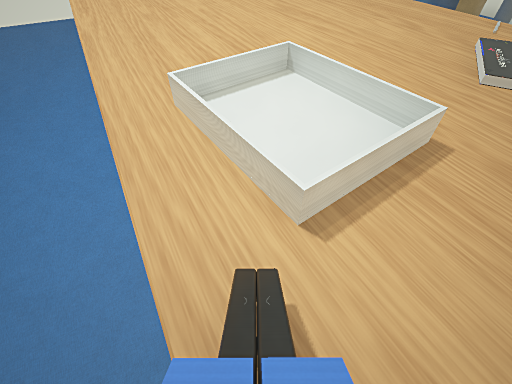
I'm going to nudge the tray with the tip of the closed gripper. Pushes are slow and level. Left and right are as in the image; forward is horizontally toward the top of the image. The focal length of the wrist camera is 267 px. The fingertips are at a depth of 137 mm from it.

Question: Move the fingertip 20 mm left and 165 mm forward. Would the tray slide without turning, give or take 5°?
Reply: No

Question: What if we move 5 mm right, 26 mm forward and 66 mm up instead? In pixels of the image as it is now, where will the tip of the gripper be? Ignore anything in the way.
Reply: (269, 152)

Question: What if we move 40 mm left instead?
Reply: (179, 286)
